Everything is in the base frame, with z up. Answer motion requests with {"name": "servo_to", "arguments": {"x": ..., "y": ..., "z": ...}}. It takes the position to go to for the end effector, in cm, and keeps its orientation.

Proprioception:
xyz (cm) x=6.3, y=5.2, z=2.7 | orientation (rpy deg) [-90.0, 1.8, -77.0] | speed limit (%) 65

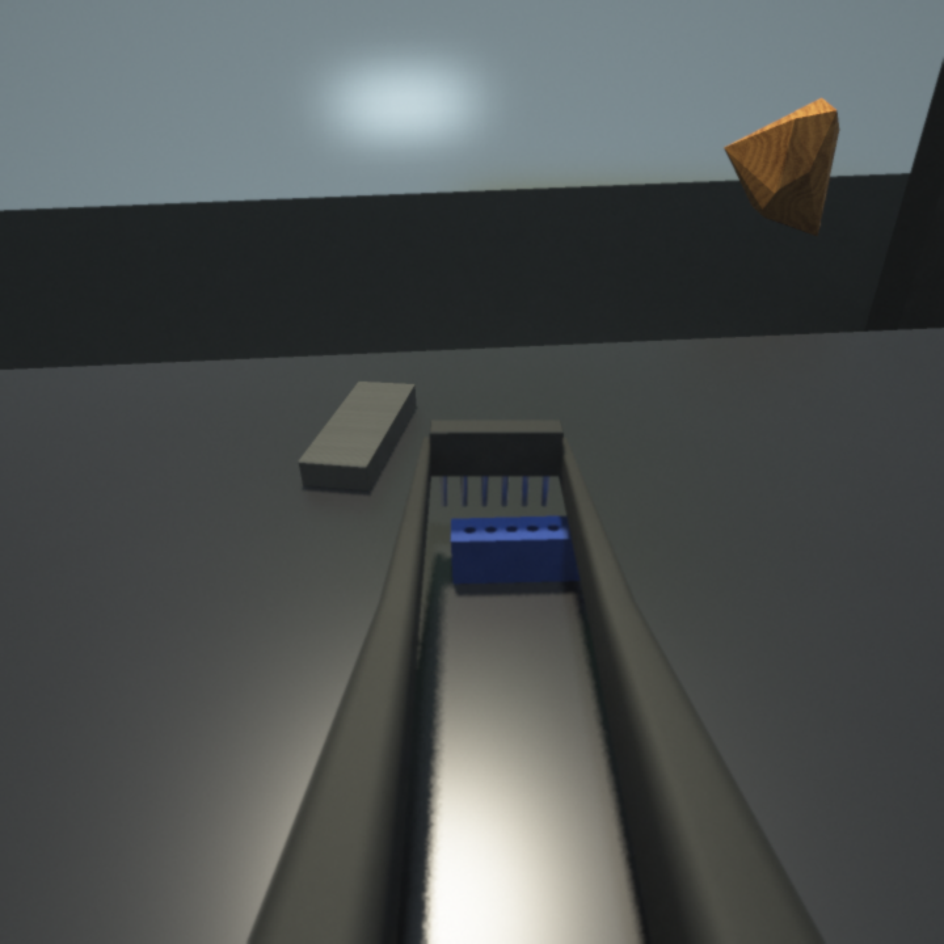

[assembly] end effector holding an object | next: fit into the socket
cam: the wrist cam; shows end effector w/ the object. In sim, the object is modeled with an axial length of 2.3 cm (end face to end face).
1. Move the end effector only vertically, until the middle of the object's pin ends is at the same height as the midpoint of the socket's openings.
{"name": "servo_to", "arguments": {"x": 6.3, "y": 5.2, "z": 2.6}}
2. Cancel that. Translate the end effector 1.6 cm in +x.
{"name": "servo_to", "arguments": {"x": 7.9, "y": 5.2, "z": 2.7}}
